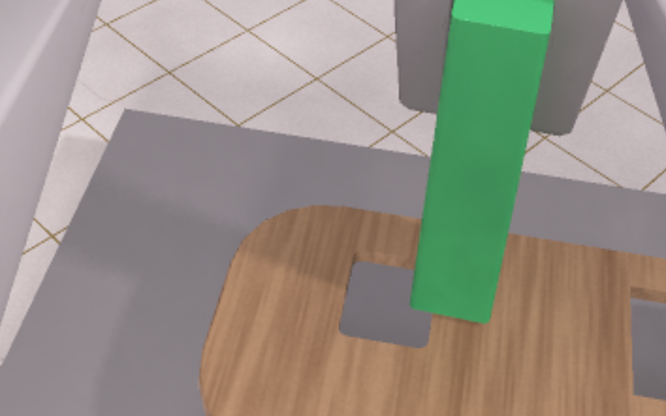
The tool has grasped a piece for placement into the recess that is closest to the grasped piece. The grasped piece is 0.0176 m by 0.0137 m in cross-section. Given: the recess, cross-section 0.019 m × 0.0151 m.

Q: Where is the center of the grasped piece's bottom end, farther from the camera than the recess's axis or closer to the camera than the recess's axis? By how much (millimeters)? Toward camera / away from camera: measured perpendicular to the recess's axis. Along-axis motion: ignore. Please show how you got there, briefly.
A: Bottom at [455, 274], recess at [389, 297]
Gap along the axis ≈ 1.9 mm
Pushed straight in, it lands at [454, 281]
Its miss has a component of 25.4 px farther from the camera
Scale that way ≈ 4.54 px/mm
Offset = 25.4 / 4.54 = 5.6 mm
Answer: Farther, 5.6 mm
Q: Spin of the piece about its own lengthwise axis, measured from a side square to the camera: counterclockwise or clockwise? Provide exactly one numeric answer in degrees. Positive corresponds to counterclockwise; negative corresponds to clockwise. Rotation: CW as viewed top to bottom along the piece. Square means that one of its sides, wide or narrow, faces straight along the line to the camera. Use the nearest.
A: 1
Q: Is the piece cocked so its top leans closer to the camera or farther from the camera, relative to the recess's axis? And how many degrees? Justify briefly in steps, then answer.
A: If it were straight, the piece would be seen about 42° from end-on
It's seen about 38° from end-on
Its top leans 42 - 38 = 4° closer to the camera, so its bottom points farther from the camera
Answer: Closer, 4°
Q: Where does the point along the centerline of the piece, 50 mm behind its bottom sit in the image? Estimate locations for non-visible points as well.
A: [493, 61]
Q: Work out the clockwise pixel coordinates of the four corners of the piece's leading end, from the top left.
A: [424, 227], [500, 242], [489, 324], [408, 308]
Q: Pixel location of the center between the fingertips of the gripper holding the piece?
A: [485, 114]
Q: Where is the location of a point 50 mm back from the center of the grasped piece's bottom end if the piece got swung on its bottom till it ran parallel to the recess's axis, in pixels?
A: [490, 46]
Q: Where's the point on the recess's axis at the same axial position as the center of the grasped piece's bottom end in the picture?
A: [390, 289]
